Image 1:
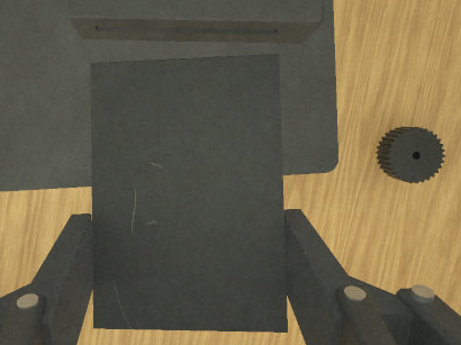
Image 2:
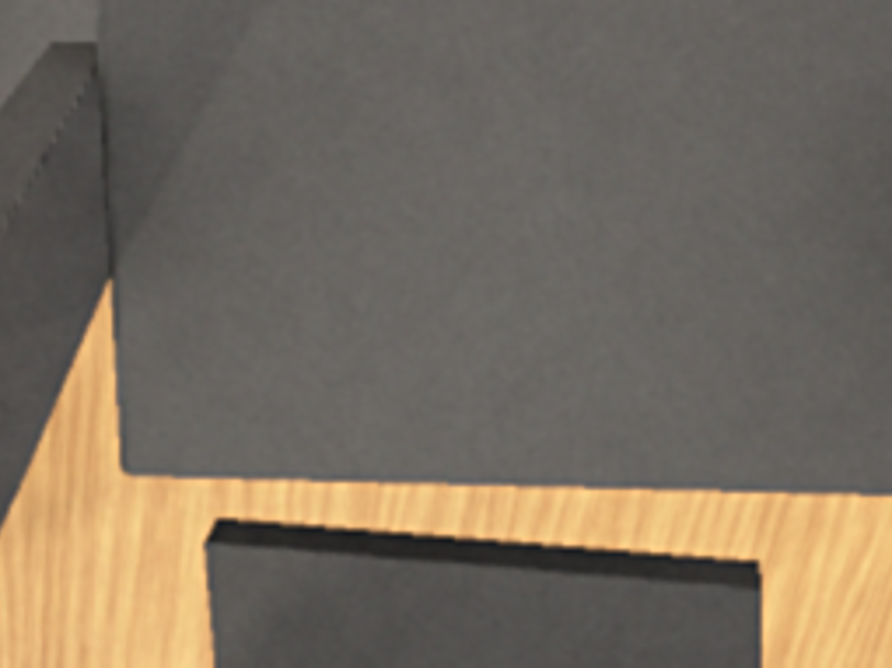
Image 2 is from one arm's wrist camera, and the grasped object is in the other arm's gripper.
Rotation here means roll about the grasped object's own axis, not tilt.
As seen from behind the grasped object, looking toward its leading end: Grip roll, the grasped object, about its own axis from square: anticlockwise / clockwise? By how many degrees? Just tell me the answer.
Anticlockwise, 7°
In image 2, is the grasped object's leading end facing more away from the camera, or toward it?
Toward
